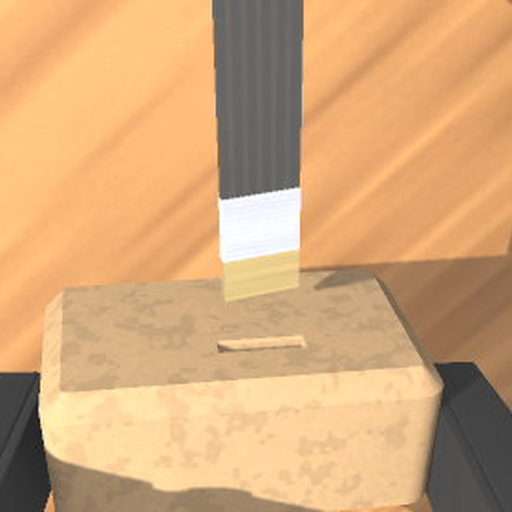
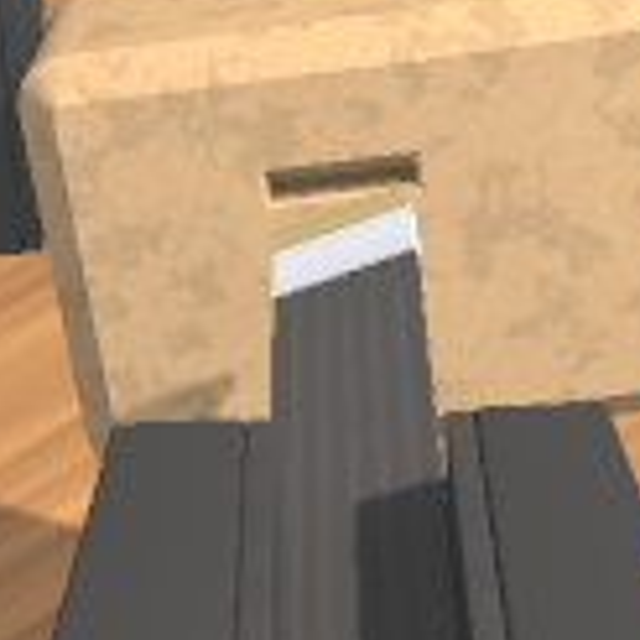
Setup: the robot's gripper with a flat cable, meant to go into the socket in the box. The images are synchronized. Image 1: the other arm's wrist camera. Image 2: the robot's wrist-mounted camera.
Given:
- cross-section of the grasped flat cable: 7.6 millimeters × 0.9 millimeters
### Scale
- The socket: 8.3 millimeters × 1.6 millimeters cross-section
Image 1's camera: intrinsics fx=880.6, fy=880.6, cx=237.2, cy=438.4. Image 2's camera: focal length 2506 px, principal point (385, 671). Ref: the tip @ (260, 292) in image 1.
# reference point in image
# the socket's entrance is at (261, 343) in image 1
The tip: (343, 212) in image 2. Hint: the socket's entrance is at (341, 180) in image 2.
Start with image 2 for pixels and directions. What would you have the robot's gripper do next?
Turn the flat cable 12° clockwise, as seen from its back end. Then guide it straight in.
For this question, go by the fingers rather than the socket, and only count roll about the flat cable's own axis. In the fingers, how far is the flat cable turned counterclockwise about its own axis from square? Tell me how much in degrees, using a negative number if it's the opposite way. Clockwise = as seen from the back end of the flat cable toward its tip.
18
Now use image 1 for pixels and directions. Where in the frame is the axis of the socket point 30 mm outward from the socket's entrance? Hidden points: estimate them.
(268, 22)
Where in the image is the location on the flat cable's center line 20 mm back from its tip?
(259, 76)
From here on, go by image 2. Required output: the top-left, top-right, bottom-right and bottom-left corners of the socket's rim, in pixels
(265, 176), (413, 157), (417, 185), (269, 203)
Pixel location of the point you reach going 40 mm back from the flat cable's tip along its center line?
(356, 547)
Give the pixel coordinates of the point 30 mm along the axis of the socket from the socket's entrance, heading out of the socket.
(332, 393)
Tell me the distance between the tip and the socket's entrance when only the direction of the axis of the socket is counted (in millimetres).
6.0 mm
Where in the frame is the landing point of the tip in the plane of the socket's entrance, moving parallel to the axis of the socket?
(344, 176)
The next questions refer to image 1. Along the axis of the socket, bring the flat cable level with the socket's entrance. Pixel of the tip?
(259, 345)
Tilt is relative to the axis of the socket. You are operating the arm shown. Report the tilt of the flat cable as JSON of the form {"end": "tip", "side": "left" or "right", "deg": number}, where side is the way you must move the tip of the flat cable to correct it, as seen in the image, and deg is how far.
{"end": "tip", "side": "left", "deg": 2}
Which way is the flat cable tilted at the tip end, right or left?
Right
